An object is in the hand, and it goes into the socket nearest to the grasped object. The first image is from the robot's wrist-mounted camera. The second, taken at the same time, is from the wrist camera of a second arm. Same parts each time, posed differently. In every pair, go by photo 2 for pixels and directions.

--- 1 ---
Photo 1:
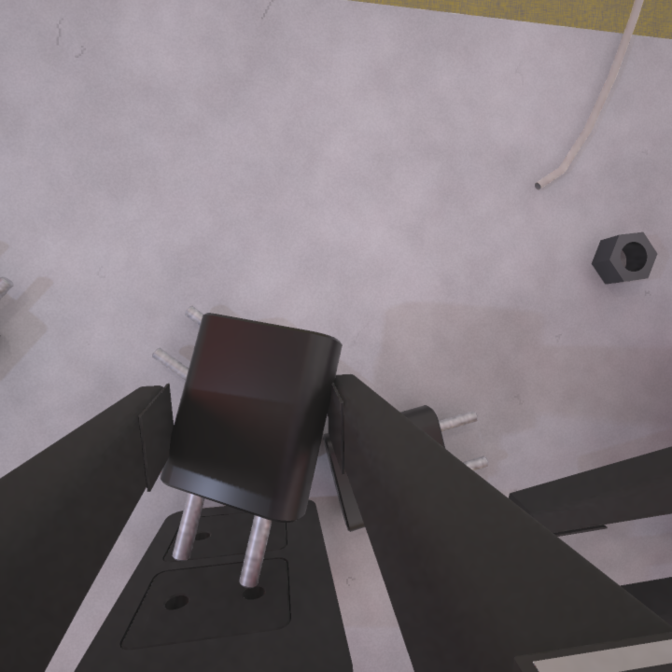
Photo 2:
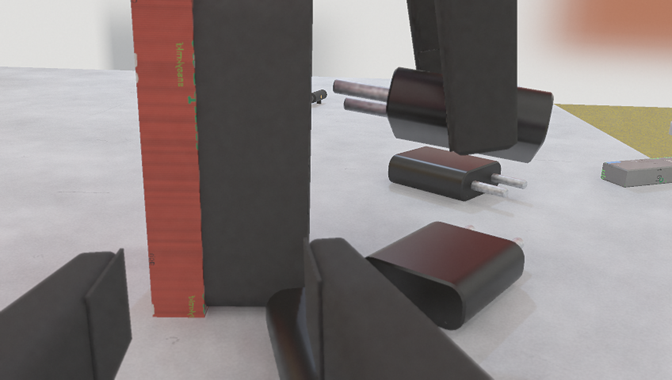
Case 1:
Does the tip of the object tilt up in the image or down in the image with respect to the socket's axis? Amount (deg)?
Up, 9°

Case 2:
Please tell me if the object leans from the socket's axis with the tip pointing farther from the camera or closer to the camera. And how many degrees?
Farther, 15°

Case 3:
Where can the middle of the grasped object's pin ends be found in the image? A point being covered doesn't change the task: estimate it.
[339, 94]

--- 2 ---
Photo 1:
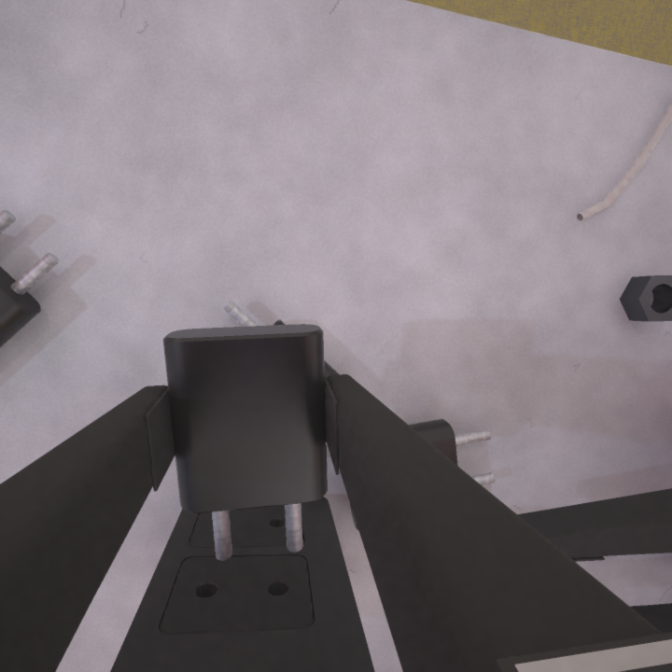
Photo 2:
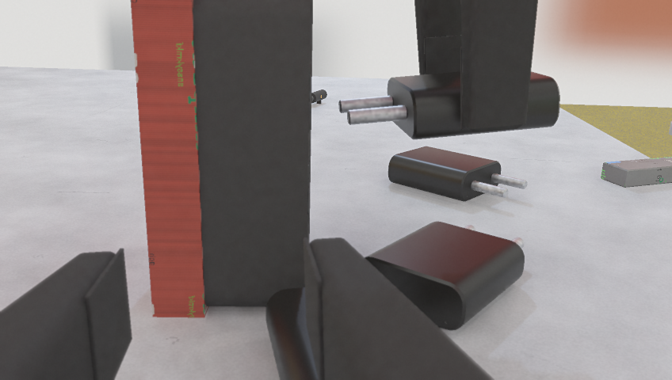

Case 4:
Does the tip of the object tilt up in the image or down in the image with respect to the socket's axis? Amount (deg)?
Down, 6°

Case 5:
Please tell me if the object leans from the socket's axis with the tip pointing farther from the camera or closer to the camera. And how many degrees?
Closer, 5°

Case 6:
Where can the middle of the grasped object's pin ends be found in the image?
[343, 111]

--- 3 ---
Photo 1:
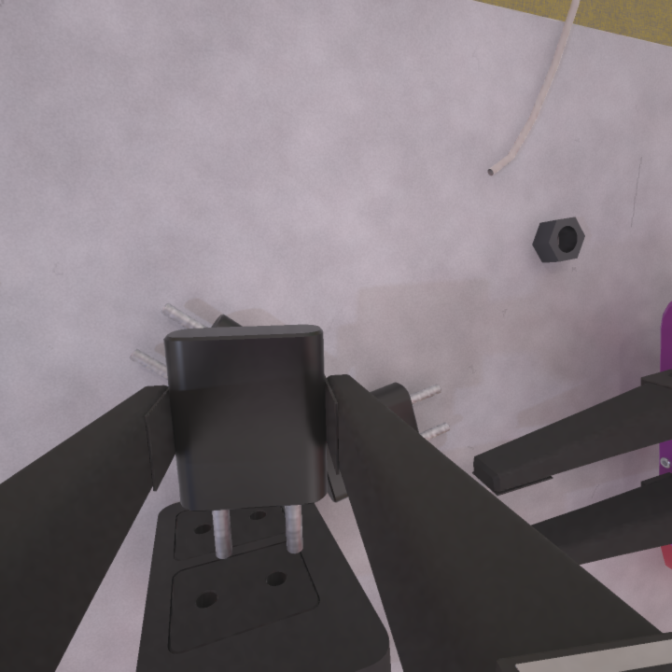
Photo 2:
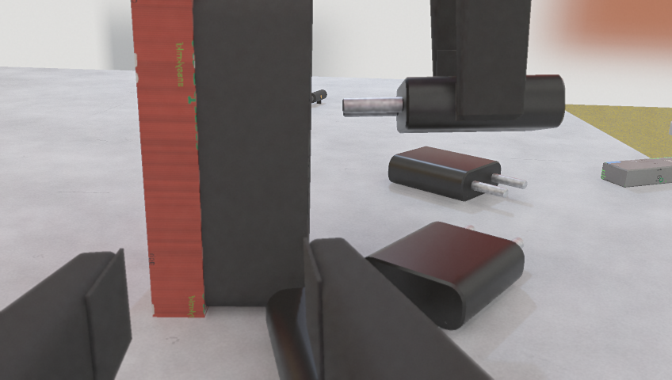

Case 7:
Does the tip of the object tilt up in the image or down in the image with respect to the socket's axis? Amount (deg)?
Down, 2°

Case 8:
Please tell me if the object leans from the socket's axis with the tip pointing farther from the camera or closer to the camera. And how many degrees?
Farther, 3°

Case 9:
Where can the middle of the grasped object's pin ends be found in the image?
[342, 108]

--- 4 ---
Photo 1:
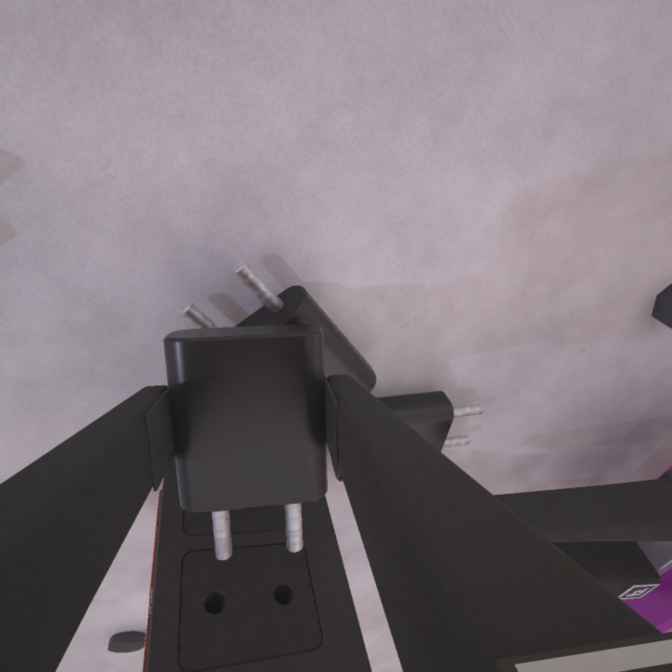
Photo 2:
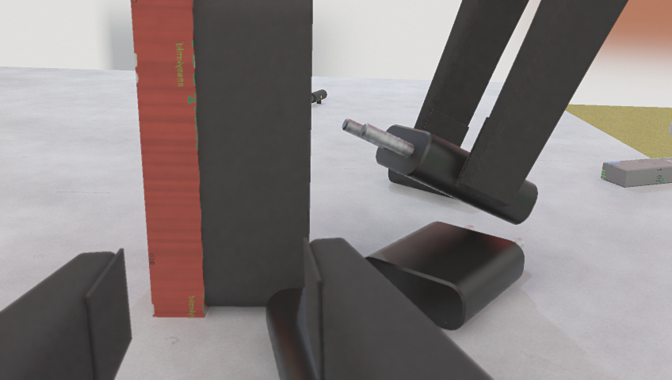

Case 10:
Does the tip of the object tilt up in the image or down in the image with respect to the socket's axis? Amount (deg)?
Up, 23°

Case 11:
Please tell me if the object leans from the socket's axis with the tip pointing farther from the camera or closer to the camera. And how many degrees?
Closer, 17°

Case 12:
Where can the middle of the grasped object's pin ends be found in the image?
[353, 126]

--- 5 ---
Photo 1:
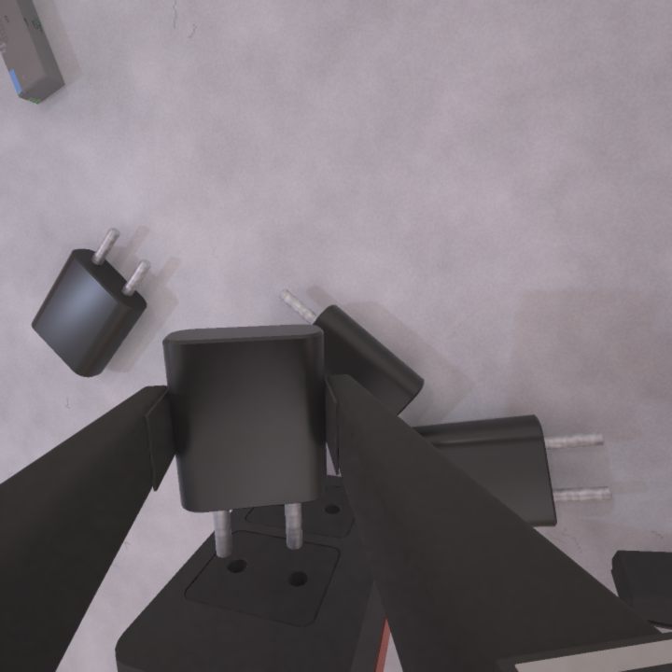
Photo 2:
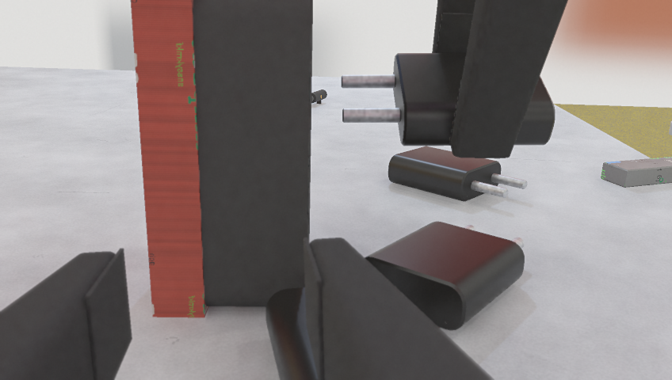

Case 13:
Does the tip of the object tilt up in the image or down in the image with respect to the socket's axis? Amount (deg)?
Down, 2°

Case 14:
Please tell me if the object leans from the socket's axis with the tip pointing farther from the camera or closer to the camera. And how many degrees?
Farther, 1°

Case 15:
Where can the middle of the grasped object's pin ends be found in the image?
[341, 98]

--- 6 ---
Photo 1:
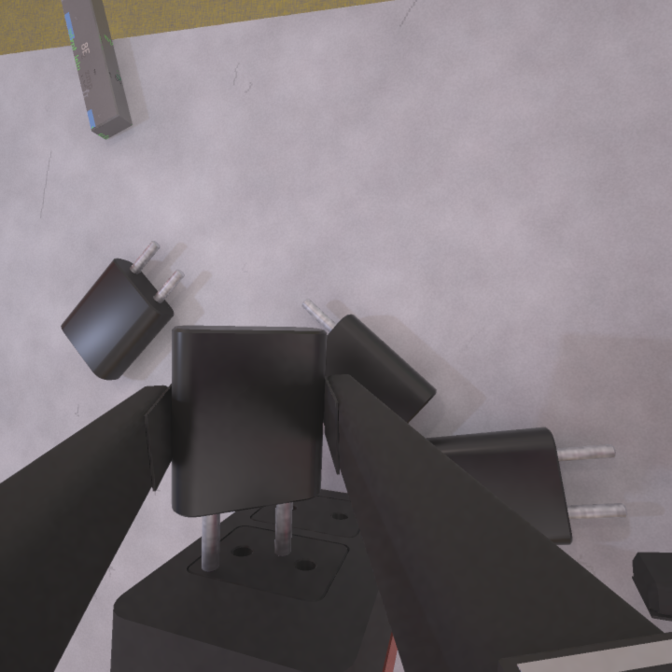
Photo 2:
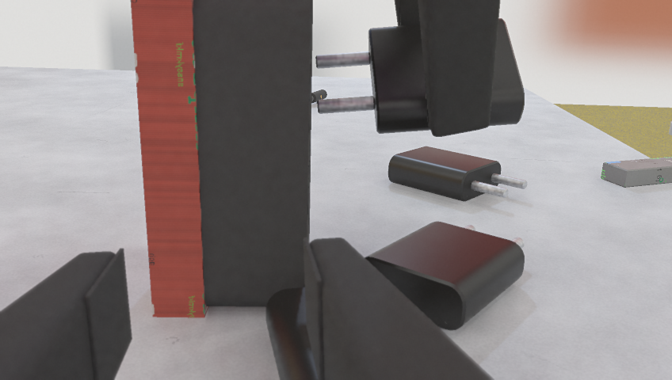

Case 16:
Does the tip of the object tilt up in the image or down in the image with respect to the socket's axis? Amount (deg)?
Down, 5°

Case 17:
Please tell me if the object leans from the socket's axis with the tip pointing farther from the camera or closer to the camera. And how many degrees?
Farther, 2°

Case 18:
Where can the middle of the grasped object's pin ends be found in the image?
[316, 83]
